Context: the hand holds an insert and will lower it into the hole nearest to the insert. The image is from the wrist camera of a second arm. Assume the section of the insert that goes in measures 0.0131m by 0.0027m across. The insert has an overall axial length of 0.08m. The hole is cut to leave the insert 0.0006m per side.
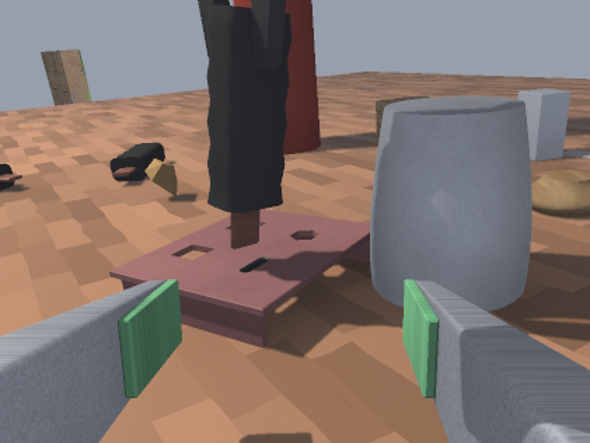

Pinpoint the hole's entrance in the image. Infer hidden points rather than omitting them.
[255, 264]
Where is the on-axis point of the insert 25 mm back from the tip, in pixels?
[246, 180]
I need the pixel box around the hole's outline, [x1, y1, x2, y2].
[241, 257, 268, 271]
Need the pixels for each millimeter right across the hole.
2.6
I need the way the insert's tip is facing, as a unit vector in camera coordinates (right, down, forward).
[-0.09, 0.91, 0.41]
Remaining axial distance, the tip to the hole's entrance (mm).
7.9 mm
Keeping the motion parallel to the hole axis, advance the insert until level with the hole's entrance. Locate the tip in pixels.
[247, 264]
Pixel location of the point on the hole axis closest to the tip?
[252, 245]
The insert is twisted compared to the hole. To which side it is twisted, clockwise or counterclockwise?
Clockwise
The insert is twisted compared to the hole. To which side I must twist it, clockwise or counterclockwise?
Counterclockwise
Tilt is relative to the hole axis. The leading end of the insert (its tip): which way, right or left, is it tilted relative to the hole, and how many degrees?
Left, 8.5°
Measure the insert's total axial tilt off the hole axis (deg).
8.6
